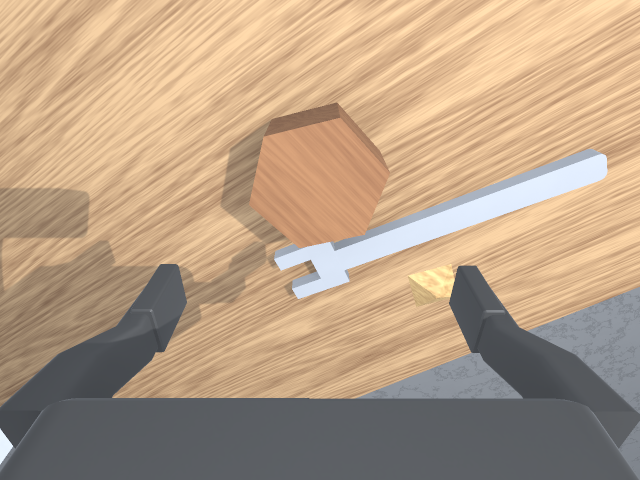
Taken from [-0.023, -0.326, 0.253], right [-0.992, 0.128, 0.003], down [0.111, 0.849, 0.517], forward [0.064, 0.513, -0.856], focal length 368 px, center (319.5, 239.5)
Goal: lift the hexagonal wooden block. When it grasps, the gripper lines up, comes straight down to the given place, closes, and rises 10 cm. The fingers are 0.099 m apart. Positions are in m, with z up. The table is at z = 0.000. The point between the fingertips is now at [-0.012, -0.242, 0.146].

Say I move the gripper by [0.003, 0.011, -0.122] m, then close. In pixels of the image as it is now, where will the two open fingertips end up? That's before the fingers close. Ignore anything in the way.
[242, 184] and [391, 185]

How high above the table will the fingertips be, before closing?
0.024 m

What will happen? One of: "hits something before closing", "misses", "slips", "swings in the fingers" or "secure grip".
secure grip

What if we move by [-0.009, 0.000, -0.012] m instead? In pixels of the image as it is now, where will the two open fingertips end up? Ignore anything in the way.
[215, 262] and [467, 263]

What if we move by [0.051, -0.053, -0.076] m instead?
[94, 110] and [301, 111]

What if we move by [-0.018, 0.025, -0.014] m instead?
[251, 305] and [480, 306]

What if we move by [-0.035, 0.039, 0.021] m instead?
[291, 393] and [561, 394]

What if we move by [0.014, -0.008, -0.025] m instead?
[164, 235] and [402, 236]

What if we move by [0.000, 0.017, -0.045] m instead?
[222, 254] and [422, 255]

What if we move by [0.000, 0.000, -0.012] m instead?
[192, 265] and [443, 266]
